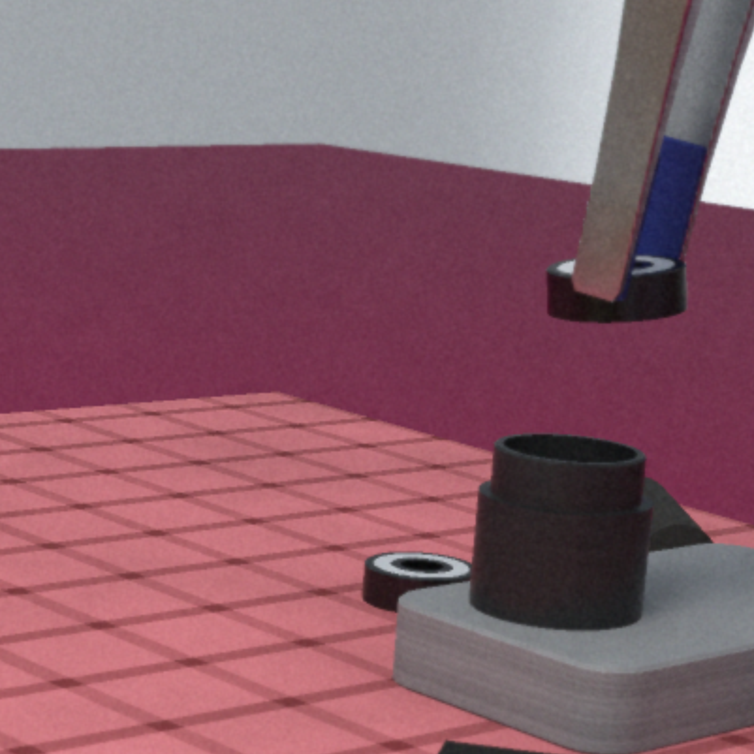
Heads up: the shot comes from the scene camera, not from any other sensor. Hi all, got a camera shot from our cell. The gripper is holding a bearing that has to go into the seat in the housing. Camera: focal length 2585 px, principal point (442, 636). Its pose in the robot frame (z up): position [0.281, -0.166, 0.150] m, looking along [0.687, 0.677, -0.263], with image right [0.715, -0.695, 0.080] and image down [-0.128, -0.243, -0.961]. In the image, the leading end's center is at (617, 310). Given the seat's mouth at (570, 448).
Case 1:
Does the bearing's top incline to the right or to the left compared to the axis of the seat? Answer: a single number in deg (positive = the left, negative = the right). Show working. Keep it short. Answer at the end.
Leading end at (617, 310)
10 mm back along its center line: (615, 247)
If it were straight, that would be at (623, 247)
The difference has a component of 7.7 px to the left
At about 6.31 px/mm, that's 7.7 / 6.31 = 1.2 mm
Its top leans asin(1.2 / 10) = 7° that way, so its leading end points to the right
Answer: 7
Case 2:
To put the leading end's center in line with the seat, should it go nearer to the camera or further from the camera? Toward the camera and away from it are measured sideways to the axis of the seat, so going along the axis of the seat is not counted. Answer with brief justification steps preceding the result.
Leading end at (617, 310), seat at (570, 448)
Gap along the axis ≈ 26.6 mm
Pushed straight in, it lands at (601, 472)
Its miss has a component of 21.5 px nearer to the camera
Scale that way ≈ 1.16 px/mm
Offset = 21.5 / 1.16 = 18.5 mm
Answer: further
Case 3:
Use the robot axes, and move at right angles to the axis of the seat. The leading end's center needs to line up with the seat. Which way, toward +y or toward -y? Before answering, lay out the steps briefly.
Move to the right ≈ -5.5 mm, along [0.67, -0.75, 0.00]
Move further from the camera ≈ 18.5 mm, along [0.75, 0.67, 0.00]
y: -5.5 × -0.75 + 18.5 × 0.67 = 16.5 mm
Answer: +y
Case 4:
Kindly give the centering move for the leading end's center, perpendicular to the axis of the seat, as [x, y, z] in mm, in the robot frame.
[10.2, 16.4, 0.0]
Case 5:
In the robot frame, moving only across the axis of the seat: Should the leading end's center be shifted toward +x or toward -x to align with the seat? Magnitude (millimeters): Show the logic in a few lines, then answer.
Move to the right ≈ -5.5 mm, along [0.67, -0.75, 0.00]
Move further from the camera ≈ 18.5 mm, along [0.75, 0.67, 0.00]
x: -5.5 × 0.67 + 18.5 × 0.75 = 10.2 mm
Answer: 10.2 mm +x
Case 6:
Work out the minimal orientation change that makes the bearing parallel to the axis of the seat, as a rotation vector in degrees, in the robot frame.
[4, 6, 0]
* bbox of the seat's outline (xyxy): [503, 434, 637, 462]
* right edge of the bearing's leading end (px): (687, 308)
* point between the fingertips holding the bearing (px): (624, 287)
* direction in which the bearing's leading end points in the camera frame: [0.04, 0.95, 0.29]
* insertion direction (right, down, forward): [-0.08, 0.96, 0.26]
